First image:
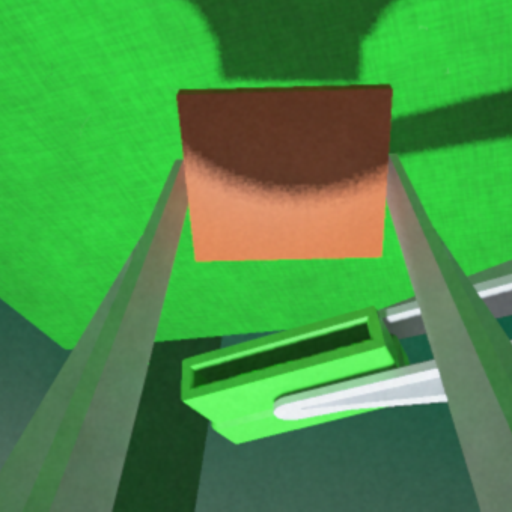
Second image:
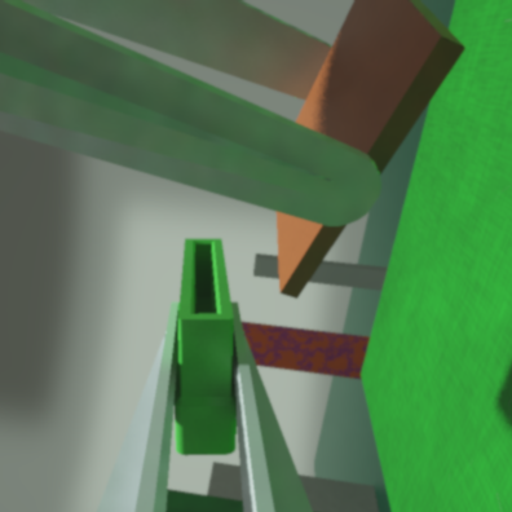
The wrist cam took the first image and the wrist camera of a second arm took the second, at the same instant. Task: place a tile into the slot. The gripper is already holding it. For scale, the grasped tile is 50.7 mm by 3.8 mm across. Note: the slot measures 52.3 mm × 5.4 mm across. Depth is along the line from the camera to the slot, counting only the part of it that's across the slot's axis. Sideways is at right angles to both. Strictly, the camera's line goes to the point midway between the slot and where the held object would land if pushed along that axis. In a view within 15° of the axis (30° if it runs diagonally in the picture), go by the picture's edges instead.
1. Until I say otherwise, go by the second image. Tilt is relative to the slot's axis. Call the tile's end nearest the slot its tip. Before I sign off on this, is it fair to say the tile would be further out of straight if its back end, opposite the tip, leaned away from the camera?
No
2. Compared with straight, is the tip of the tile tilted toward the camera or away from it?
The tip is tilted 20° away from the camera.
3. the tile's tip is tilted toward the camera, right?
no
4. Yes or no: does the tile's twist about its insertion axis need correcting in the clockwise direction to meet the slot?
No
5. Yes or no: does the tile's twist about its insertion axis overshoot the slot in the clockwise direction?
Yes
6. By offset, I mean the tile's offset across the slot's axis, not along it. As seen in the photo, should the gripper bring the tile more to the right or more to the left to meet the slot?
It should bring it more to the left.
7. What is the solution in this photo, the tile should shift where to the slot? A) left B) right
A
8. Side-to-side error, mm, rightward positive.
20 mm
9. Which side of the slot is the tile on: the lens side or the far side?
the lens side
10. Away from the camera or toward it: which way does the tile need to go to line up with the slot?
away
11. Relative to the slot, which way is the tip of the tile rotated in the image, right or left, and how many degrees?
Left, 20 degrees
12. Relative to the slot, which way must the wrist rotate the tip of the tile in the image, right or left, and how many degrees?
Right, 20 degrees
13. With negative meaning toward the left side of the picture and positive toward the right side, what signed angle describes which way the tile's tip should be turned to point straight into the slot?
+20°
